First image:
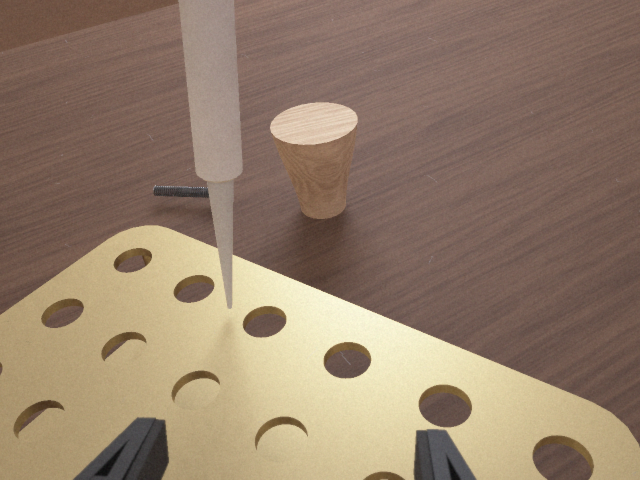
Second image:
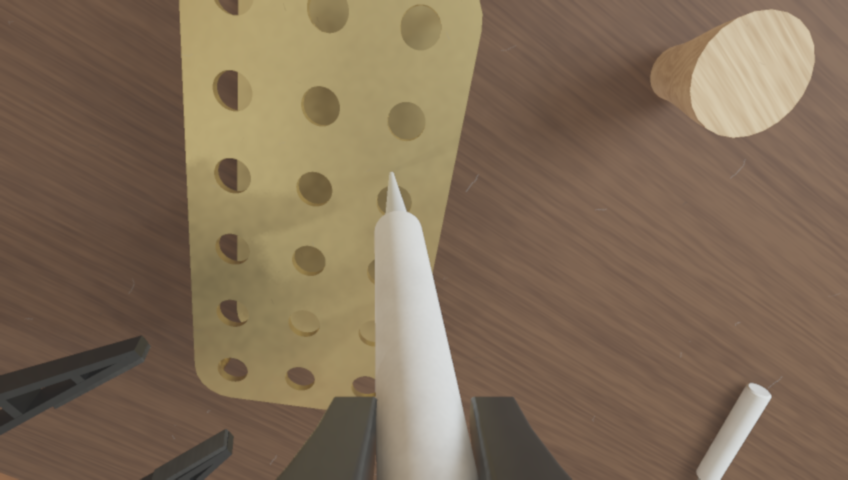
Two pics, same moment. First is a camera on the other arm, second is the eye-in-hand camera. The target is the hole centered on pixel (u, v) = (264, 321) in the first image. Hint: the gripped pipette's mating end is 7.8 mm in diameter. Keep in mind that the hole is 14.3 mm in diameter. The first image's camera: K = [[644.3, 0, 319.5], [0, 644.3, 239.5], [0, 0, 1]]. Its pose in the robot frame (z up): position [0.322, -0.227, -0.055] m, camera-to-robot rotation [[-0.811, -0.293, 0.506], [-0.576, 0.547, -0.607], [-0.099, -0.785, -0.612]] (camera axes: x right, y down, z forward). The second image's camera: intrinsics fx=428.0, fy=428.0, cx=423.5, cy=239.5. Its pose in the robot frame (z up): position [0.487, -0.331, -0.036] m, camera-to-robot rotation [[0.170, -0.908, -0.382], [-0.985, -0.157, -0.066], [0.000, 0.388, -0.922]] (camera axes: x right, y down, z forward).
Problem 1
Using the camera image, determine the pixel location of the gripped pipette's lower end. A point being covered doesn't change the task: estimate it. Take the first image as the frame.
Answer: [229, 307]
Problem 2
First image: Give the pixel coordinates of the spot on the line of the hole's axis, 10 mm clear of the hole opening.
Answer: [259, 298]
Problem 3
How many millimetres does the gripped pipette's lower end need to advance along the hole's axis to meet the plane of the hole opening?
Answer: 2.7 mm
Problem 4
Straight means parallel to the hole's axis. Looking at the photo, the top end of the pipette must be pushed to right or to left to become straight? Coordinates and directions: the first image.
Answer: left
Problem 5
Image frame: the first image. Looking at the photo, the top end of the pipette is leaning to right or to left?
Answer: right
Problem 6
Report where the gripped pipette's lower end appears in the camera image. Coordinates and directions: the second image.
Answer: [391, 173]
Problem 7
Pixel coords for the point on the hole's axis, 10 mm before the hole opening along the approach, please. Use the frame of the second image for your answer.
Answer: [392, 210]
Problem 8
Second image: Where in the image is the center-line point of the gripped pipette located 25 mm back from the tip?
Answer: [394, 198]
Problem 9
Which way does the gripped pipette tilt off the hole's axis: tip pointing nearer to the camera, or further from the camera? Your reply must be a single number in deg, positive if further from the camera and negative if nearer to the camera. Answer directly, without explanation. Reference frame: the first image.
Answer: -2
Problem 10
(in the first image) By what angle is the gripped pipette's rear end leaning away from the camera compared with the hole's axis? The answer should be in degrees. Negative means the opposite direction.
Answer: 2
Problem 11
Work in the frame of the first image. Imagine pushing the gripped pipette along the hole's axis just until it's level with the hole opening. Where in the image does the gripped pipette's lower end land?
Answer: [231, 313]
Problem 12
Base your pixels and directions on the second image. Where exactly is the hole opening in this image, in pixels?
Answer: [394, 202]
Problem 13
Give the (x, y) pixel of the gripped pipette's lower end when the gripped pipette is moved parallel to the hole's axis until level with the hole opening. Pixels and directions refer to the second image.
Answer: [391, 172]
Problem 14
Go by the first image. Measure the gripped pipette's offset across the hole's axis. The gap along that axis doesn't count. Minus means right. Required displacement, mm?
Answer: -9.8 mm
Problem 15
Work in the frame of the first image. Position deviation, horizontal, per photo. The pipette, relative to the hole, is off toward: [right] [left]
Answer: Left
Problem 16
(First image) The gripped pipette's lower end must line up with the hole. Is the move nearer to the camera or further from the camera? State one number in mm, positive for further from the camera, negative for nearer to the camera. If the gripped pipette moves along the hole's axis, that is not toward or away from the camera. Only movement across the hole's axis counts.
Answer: -7.5
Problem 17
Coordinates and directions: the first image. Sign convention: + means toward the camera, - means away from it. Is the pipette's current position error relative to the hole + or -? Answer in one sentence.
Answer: The error is -.
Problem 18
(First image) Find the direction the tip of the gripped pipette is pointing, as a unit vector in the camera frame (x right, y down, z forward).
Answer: [-0.02, 0.82, 0.57]
